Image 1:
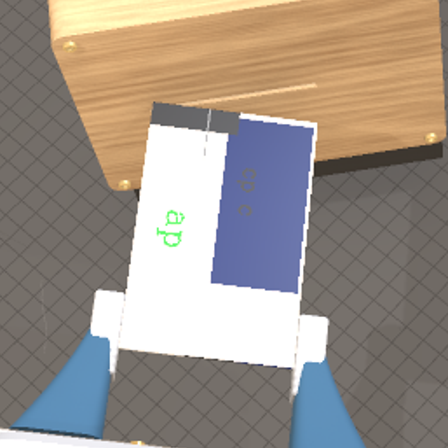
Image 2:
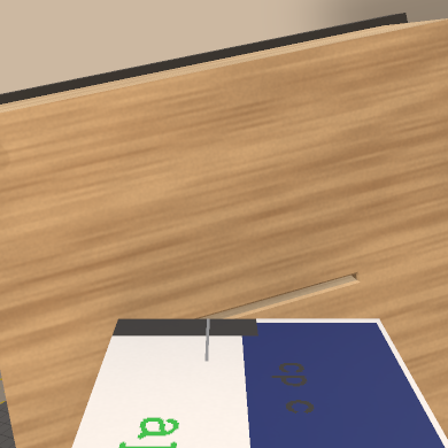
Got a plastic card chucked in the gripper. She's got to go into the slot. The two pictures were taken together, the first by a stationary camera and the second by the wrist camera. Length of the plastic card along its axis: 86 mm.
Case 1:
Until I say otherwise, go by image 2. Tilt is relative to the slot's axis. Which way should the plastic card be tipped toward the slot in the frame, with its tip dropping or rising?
dropping

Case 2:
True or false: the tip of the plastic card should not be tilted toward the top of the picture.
True

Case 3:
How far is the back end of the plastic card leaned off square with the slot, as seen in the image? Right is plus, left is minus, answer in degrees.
-12°

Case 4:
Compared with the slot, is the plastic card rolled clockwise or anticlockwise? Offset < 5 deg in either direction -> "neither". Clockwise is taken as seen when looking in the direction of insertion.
Clockwise

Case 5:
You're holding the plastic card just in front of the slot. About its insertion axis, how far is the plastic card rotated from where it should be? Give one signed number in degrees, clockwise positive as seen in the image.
+11°
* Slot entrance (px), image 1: (233, 97)
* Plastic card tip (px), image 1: (235, 112)
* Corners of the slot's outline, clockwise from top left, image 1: (153, 108), (312, 84), (312, 86), (154, 110)
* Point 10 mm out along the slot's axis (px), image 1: (236, 124)
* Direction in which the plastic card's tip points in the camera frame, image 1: [0.07, -0.90, 0.44]
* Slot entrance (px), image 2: (241, 310)
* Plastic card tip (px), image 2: (248, 320)
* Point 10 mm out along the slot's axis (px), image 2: (252, 328)
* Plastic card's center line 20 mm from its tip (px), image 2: (253, 365)
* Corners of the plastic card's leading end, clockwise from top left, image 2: (124, 318), (372, 318), (372, 322), (124, 322)
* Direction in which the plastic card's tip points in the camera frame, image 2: [0.00, 0.00, 1.00]
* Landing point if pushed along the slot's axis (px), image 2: (242, 311)
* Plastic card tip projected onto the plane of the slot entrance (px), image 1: (233, 97)
